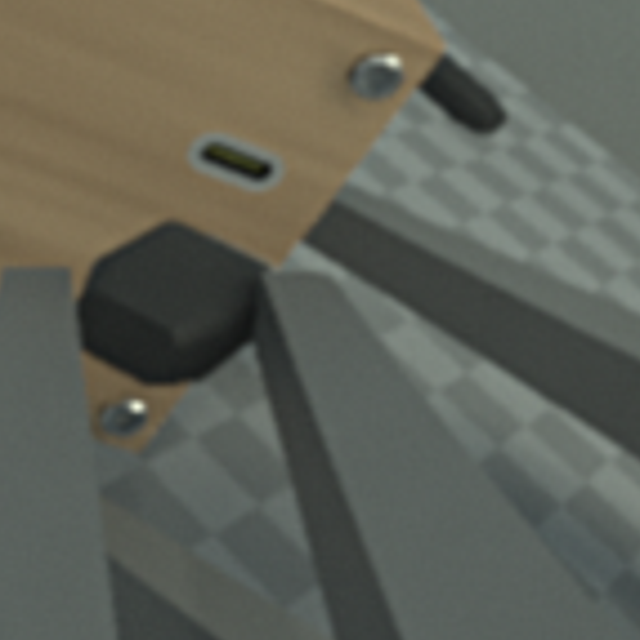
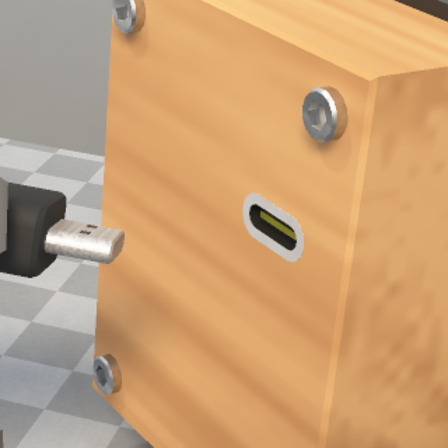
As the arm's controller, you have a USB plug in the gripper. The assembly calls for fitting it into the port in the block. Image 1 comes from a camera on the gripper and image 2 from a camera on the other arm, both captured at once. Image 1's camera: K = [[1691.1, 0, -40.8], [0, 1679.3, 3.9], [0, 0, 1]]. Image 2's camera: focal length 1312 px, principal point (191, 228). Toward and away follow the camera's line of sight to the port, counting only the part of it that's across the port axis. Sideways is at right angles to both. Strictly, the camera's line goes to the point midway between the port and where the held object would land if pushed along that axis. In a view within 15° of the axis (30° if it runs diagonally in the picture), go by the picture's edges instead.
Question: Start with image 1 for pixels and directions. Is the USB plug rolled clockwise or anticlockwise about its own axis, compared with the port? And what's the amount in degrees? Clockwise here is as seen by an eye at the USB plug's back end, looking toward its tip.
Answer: anticlockwise, 14°
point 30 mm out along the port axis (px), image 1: (314, 362)
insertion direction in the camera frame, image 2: [0.84, -0.17, 0.52]
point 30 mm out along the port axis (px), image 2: (18, 281)
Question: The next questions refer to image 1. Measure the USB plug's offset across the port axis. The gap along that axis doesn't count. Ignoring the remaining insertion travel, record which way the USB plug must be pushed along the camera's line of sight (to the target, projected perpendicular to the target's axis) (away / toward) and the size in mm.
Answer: Away, 2.4 mm
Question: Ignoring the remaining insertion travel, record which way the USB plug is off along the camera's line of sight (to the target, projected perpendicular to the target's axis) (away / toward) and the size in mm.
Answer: Toward, 2.4 mm
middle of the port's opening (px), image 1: (236, 162)
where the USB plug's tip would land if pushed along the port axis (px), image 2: (250, 219)
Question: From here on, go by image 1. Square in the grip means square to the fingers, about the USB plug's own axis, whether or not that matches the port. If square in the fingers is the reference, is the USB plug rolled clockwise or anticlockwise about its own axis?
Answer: clockwise
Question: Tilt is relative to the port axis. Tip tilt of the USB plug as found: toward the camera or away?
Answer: As found, the tip is tilted 35° away from the camera.
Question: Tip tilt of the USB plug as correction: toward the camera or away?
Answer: As correction, the tip should be tilted 35° toward the camera.
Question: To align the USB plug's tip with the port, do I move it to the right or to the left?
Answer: right
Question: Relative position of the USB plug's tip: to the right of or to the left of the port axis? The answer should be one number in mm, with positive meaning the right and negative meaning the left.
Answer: -3.2
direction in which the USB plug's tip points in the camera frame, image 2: [0.98, 0.18, -0.07]
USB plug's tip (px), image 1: (238, 259)
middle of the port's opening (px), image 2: (272, 226)
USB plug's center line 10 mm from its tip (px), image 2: (23, 229)
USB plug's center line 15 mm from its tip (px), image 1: (177, 300)
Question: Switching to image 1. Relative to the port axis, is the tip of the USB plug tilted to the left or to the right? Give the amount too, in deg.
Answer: right, 23°
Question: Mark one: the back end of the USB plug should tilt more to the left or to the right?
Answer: right
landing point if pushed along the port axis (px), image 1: (200, 155)
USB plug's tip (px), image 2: (118, 247)
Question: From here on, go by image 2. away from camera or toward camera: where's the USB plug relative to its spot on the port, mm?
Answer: away from camera, 3.8 mm
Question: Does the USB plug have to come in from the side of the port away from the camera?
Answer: Yes
